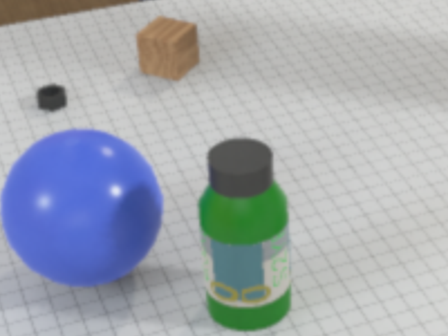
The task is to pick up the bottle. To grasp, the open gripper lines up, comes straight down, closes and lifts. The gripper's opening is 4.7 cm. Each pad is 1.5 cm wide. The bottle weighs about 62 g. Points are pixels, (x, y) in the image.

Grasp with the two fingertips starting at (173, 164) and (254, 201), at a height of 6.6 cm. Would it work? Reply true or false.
false
